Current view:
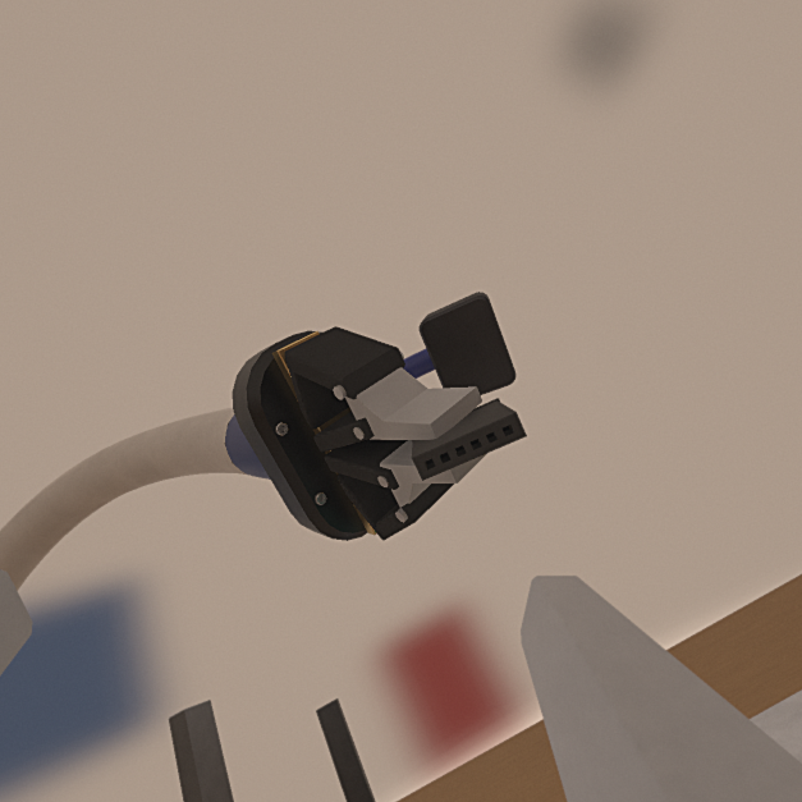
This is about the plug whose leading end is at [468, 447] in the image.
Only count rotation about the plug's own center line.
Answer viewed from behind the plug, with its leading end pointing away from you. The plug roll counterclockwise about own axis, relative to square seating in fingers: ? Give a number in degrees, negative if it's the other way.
-1.7
